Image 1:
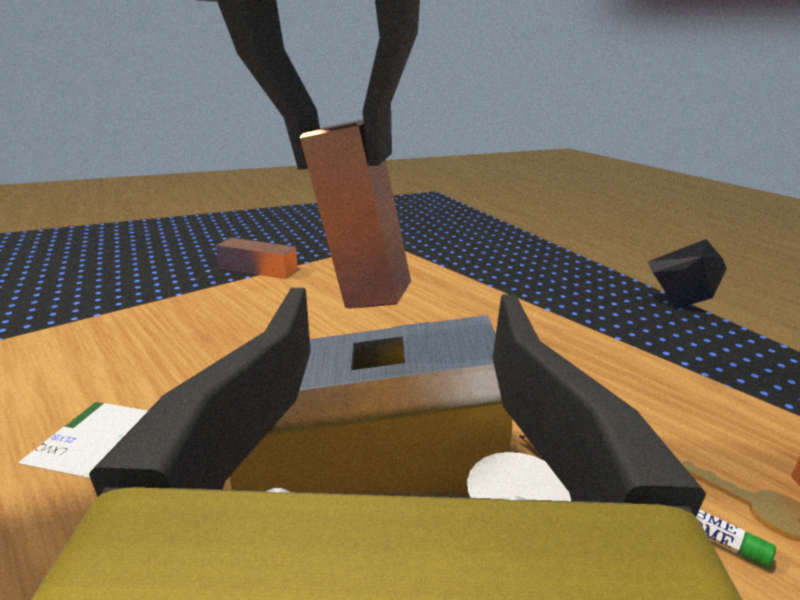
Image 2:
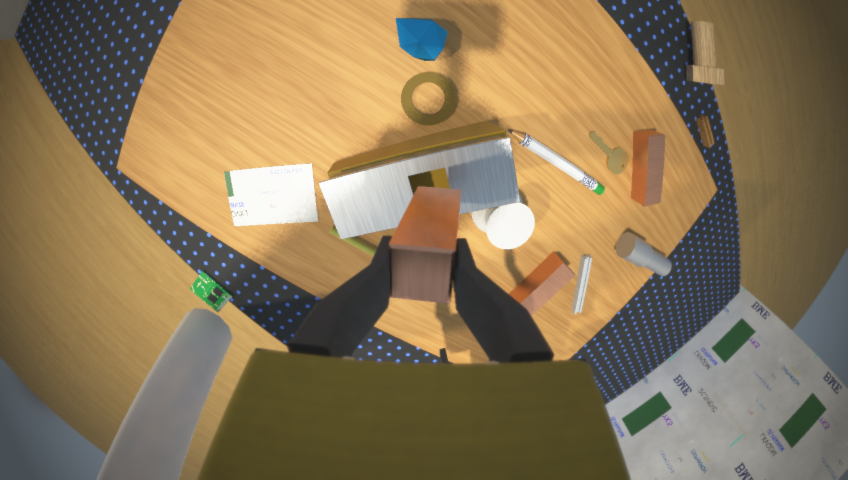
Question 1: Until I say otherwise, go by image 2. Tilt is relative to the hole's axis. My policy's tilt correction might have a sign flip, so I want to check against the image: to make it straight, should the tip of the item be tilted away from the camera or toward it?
The tip should be tilted toward the camera.
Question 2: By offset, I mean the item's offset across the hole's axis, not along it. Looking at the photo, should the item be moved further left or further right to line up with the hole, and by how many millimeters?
Further left, 5.6 mm
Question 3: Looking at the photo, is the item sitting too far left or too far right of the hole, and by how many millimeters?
Too far right, 5.6 mm
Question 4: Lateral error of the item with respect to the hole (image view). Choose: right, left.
Right
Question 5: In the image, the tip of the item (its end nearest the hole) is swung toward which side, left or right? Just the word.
right
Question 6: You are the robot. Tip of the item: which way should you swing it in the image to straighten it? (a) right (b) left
b
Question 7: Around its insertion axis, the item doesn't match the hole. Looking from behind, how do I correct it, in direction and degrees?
Counter-clockwise by 16.0°
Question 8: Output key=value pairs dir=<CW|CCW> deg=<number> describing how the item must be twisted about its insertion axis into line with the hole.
dir=CCW deg=16.0
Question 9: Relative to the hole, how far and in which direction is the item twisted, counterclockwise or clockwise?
It's twisted 16.0° clockwise.
